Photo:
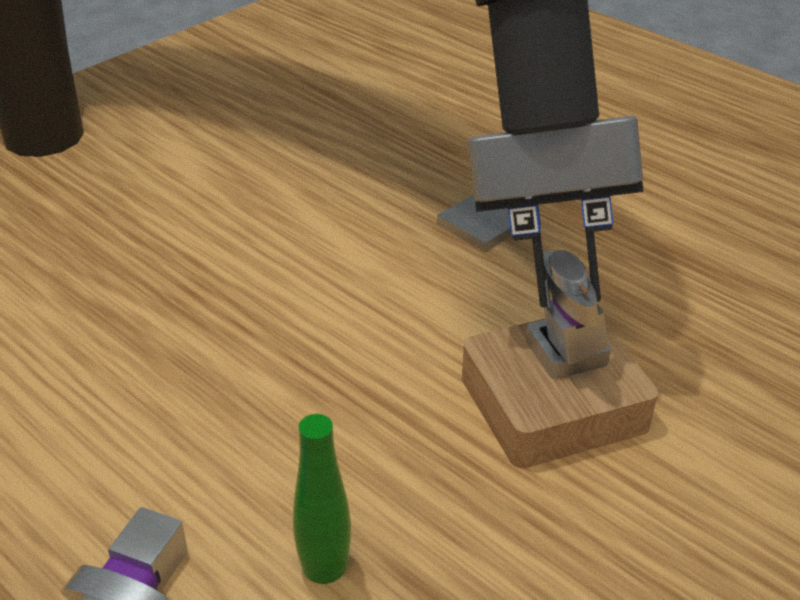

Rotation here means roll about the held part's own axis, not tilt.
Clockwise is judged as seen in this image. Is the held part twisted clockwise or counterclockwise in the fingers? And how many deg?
counterclockwise, 26°

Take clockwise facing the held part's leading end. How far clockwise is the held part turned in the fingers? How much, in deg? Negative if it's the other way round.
26

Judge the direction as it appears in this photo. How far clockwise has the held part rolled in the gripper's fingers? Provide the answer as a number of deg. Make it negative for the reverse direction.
-26

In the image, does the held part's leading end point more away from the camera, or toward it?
away

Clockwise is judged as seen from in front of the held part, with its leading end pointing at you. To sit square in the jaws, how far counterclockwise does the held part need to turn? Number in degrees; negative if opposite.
26
